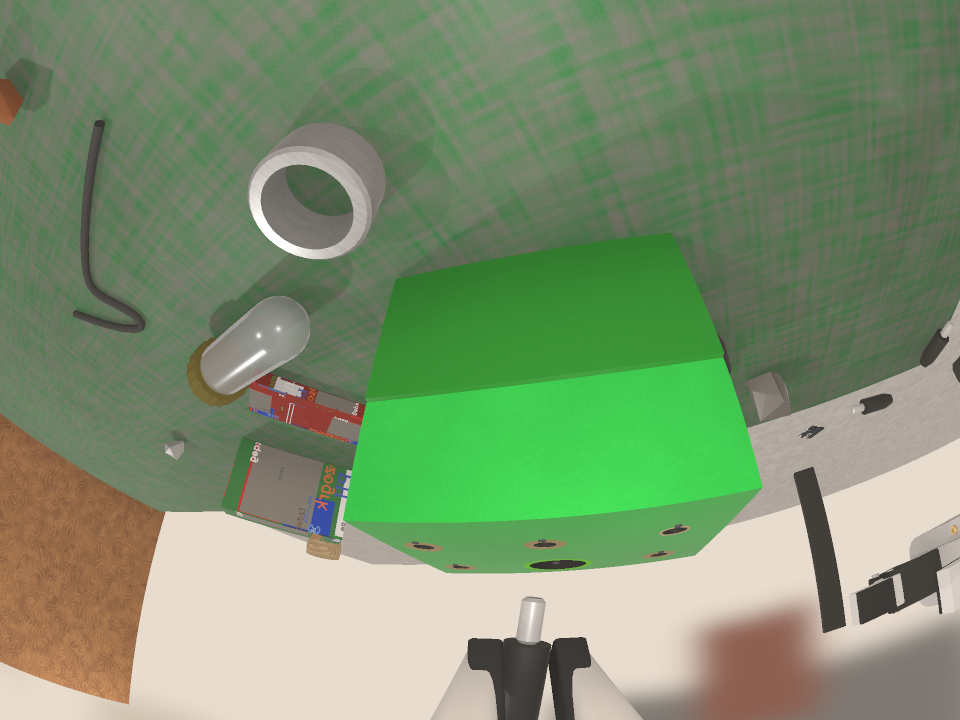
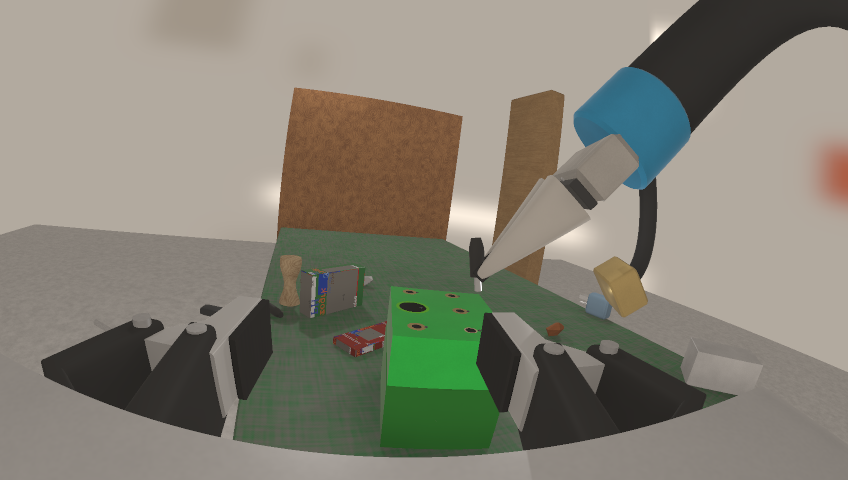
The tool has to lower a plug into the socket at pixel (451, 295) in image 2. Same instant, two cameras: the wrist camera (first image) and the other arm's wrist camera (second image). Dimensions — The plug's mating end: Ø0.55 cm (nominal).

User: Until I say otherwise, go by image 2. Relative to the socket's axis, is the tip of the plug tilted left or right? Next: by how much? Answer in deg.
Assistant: Right, 12°
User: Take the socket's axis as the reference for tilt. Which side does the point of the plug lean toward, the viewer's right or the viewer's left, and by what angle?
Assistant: The viewer's right, 12°
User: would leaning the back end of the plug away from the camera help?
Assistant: no
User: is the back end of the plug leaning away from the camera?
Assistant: yes
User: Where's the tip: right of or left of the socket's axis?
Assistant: Right
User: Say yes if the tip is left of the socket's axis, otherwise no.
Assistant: No
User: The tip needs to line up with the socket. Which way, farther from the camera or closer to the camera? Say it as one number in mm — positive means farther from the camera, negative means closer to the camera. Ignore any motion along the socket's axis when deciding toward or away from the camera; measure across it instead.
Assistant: 28.8
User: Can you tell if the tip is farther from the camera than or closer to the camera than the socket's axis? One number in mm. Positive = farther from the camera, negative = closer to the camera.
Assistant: -28.8
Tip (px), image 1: (534, 597)
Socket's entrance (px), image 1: (423, 546)
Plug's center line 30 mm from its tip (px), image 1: (514, 715)
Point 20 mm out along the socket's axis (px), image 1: (417, 615)
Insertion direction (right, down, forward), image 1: [0.04, -0.79, 0.61]
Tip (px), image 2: (478, 291)
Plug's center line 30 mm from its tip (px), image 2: (476, 249)
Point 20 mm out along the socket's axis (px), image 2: (455, 271)
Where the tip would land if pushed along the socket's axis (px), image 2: (474, 311)
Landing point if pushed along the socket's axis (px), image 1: (534, 535)
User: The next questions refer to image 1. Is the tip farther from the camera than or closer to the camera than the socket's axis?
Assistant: Closer
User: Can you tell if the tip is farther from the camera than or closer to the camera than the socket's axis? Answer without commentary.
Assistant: Closer
